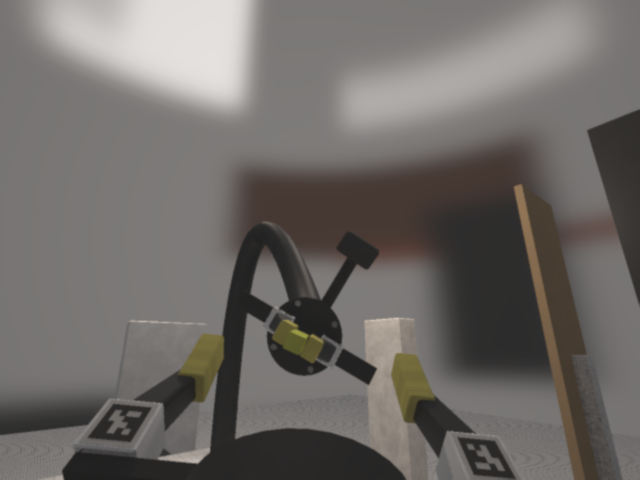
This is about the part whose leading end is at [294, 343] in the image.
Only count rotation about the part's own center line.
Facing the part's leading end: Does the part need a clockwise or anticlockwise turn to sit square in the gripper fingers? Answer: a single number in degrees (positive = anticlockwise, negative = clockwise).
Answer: -6
